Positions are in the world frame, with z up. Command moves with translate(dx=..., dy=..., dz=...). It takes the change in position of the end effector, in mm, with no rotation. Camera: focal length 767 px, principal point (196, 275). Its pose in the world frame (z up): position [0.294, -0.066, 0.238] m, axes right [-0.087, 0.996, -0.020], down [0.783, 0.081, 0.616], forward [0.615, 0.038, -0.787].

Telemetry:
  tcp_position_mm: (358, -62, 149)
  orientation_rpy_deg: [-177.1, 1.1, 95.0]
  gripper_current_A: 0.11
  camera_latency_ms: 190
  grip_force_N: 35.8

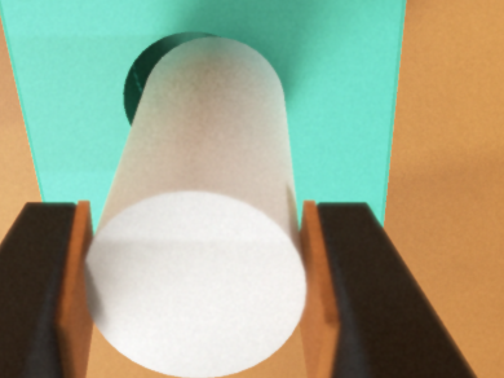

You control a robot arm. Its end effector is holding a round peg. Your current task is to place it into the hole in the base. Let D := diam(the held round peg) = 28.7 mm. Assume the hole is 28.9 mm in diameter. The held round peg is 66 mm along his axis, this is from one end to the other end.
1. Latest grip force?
35.8 N
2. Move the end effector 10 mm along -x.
translate(dx=-10, dy=0, dz=0)
